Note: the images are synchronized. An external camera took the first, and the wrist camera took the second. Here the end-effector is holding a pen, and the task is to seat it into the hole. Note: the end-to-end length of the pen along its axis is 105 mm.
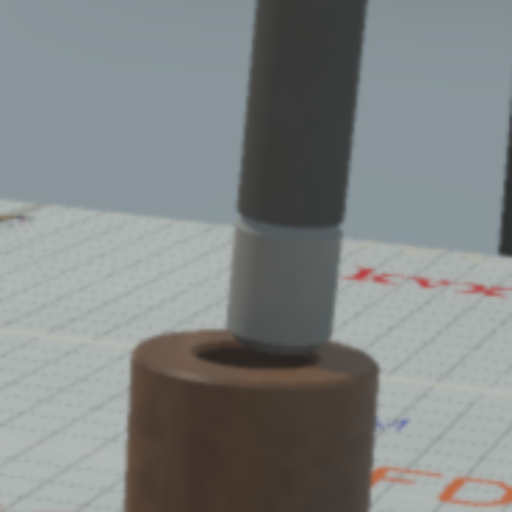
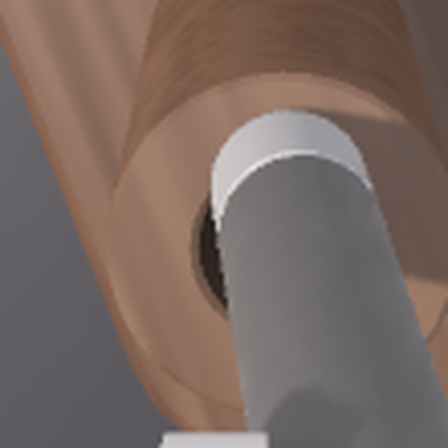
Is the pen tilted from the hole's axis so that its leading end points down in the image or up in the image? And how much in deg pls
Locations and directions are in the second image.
2.6° up
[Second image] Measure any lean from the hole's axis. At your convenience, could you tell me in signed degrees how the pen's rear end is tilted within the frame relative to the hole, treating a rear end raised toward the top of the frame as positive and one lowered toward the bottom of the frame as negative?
-2.6°
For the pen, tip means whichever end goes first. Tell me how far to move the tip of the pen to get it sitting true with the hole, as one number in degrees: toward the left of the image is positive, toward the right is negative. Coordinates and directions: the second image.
-3.2°
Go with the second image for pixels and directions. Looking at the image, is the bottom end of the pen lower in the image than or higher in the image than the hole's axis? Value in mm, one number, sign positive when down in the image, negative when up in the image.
-3.9
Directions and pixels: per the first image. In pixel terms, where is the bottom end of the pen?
(277, 342)
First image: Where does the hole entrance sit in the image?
(256, 354)
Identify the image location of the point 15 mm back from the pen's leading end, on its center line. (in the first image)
(296, 158)
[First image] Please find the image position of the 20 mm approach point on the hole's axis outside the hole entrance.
(271, 101)
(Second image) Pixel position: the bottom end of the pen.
(287, 182)
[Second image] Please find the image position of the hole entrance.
(284, 249)
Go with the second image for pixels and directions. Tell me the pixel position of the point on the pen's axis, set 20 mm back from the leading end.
(314, 288)
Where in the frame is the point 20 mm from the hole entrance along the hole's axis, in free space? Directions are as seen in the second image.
(287, 345)
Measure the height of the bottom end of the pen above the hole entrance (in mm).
0.4
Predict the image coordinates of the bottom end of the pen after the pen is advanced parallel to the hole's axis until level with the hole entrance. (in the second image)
(287, 180)
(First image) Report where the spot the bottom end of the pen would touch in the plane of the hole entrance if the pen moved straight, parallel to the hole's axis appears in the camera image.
(277, 346)
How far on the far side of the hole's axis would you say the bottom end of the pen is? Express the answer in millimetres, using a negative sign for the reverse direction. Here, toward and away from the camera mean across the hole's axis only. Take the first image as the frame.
3.5
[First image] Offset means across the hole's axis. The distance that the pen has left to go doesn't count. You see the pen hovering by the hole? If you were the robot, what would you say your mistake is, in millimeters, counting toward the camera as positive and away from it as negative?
-3.5 mm
